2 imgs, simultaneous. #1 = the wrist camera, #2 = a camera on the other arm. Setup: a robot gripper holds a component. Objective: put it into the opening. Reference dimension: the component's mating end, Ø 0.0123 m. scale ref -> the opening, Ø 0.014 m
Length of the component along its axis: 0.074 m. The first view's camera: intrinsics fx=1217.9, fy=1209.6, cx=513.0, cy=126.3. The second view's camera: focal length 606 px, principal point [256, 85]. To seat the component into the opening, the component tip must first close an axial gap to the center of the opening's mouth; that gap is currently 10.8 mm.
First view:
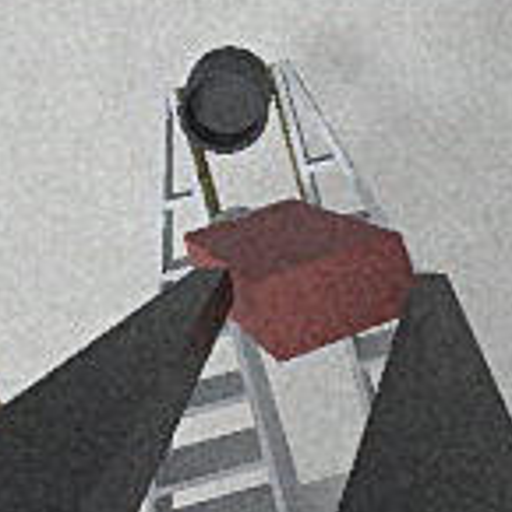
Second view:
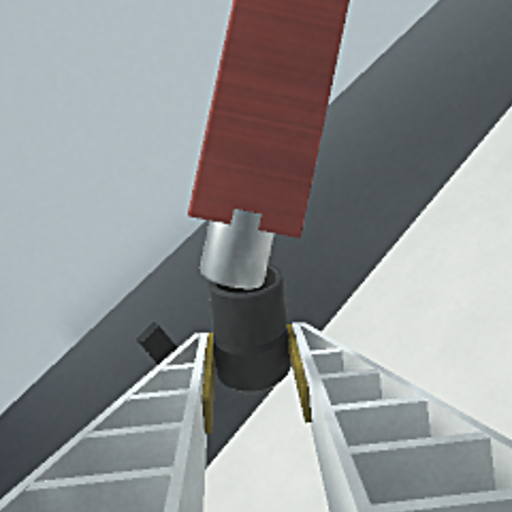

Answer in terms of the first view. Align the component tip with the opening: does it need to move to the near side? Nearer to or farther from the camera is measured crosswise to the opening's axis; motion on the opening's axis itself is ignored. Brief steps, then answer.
The first view: leading end at [237, 238], opening at [223, 112]
The second view: leading end at [231, 277], opening at [245, 277]
Let g be the gap along the axis, d the offset away from the first view's camera, and s the offset to the right in the first view
s ≈ 7.9 mm
In the first view it looks 22.0 mm out along the axis: 0.25 g + 0.97 d - 0.06 s = 22.0
In the second view it looks 0.3 mm out along the axis: 0.9 g - 0.38 d - 0.21 s = 0.3
Solving: g = 10.8 mm, d = 20.4 mm
Answer: Yes
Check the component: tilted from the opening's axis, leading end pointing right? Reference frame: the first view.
No
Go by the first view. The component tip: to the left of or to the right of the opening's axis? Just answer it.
Right
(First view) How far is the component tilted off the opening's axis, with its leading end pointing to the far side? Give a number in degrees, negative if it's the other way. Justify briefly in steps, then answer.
Leading end at [237, 238]
50 mm back along its center line: [298, 272]
If it were straight, that would be at [216, 353]
The difference has a component of 87.3 px to the near side
At about 6.27 px/mm, that's 87.3 / 6.27 = 13.9 mm
Its back end leans asin(13.9 / 50) = 16° that way, so its leading end points to the far side
Answer: 16
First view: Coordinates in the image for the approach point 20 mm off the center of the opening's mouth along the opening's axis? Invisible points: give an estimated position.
[214, 139]
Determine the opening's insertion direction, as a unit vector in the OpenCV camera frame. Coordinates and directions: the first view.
[-0.15, -0.26, 0.95]
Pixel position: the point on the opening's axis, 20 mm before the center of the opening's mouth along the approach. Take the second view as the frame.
[238, 191]
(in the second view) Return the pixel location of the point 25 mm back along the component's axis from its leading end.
[258, 145]
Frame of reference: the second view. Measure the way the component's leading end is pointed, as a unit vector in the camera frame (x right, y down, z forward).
[-0.21, 0.98, -0.03]
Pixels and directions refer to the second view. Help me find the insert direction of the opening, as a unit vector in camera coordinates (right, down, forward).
[0.08, 0.99, 0.15]
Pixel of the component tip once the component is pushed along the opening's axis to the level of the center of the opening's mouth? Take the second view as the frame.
[236, 331]
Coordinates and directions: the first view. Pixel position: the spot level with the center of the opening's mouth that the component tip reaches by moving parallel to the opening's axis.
[241, 219]
